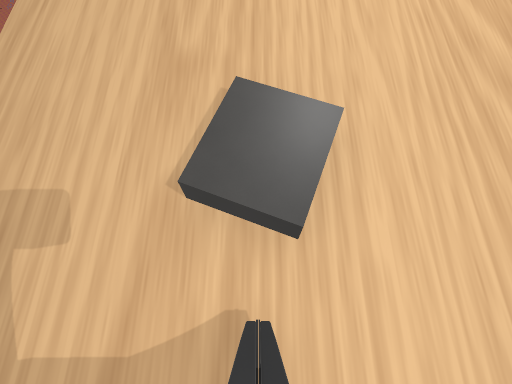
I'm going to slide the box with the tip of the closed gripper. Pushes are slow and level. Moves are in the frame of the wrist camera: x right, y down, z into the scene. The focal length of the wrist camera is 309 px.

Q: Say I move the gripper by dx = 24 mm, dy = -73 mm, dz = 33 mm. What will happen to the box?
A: It slides, and turns counterclockwise by about 20° (seen from above).

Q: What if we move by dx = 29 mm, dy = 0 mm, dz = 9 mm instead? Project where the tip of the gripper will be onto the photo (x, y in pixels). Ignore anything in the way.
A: (313, 325)
